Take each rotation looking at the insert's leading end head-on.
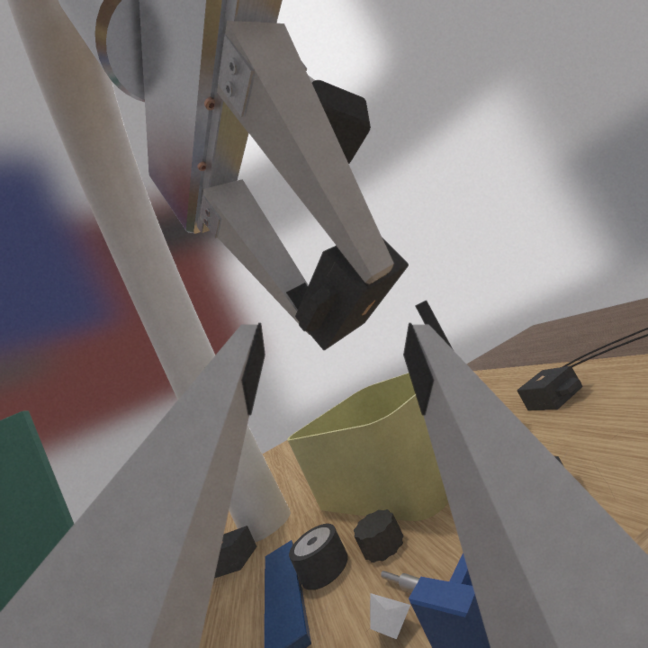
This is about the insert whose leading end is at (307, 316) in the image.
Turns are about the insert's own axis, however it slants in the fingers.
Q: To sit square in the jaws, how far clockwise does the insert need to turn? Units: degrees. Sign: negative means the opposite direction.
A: 10.9

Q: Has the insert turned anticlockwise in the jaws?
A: Yes
